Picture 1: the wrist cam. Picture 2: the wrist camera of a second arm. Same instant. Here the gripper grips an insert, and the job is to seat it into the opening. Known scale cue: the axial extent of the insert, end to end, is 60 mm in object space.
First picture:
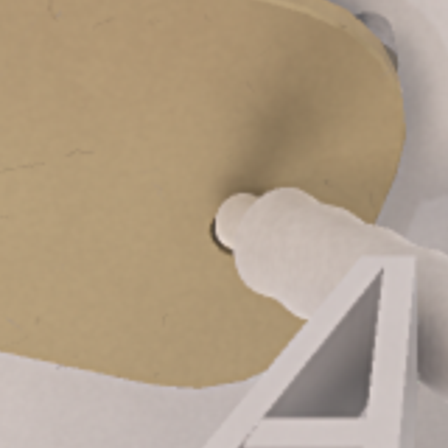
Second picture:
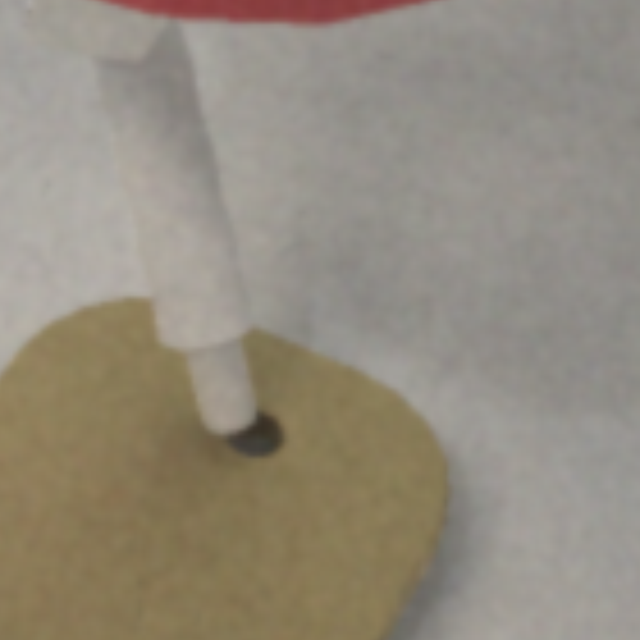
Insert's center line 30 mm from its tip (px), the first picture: [395, 300]

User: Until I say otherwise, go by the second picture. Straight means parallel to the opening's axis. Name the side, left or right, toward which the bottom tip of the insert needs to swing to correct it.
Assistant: left

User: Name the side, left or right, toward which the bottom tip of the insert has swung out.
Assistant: right
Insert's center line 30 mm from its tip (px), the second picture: [153, 112]
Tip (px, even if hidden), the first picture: [236, 219]
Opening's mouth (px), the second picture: [254, 433]
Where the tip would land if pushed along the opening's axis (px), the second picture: [230, 432]
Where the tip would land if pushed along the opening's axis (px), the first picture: [236, 211]
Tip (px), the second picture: [231, 423]
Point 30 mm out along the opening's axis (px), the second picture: [278, 199]
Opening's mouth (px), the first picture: [239, 230]

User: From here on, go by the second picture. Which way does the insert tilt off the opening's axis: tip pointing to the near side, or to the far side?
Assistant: Near side
